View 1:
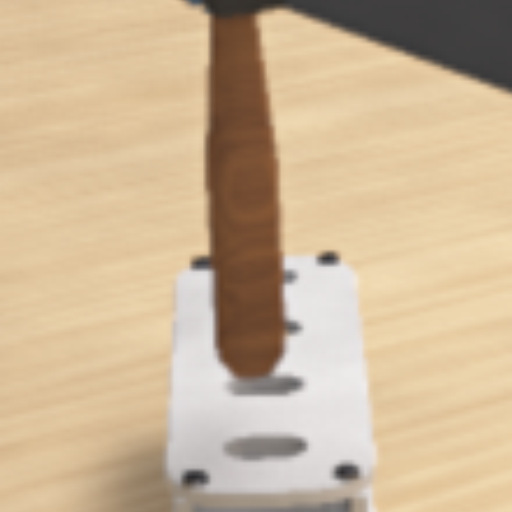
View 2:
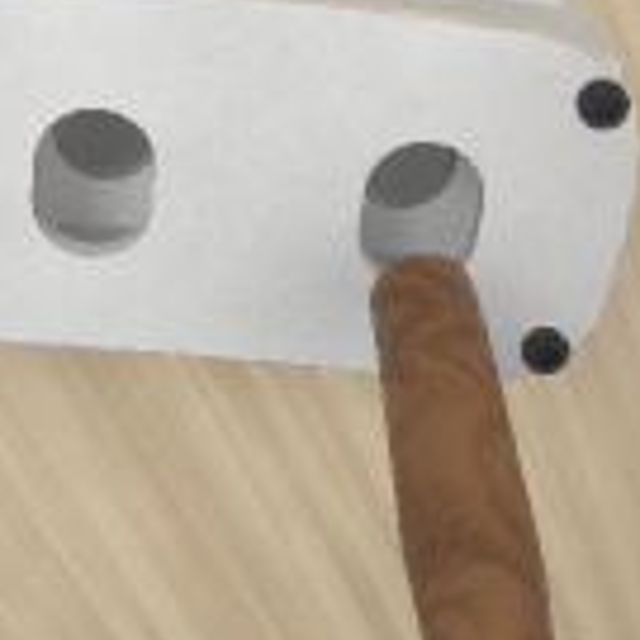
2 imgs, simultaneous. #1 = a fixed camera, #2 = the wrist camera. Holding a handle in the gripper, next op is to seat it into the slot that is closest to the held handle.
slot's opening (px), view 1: [265, 447]
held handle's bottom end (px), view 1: [252, 373]
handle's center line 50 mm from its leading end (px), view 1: [238, 106]
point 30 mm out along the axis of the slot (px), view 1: [257, 293]
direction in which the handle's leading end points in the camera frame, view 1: [0.01, 0.90, 0.44]
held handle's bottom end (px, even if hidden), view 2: [425, 299]
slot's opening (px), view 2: [420, 216]
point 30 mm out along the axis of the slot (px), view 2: [453, 370]
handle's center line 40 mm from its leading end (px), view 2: [475, 567]
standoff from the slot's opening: 14.4 mm
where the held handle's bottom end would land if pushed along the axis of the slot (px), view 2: [411, 231]
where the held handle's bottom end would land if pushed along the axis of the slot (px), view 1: [256, 446]
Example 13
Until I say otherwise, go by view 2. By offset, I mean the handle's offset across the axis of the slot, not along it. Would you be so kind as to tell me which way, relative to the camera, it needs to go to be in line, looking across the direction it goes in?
Toward the camera
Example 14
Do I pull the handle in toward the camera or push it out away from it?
Pull it in toward the camera, 1.4 mm.
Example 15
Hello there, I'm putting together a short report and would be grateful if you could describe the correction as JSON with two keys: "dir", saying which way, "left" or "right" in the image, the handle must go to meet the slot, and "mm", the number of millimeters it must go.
{"dir": "right", "mm": 1.1}
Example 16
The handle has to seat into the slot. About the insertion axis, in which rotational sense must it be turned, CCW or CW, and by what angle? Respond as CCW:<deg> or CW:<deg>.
CW:25
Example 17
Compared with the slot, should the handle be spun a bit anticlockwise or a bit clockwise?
clockwise
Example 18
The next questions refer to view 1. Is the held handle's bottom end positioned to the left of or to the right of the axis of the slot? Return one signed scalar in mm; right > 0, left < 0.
-1.7
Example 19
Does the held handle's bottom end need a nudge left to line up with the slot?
no
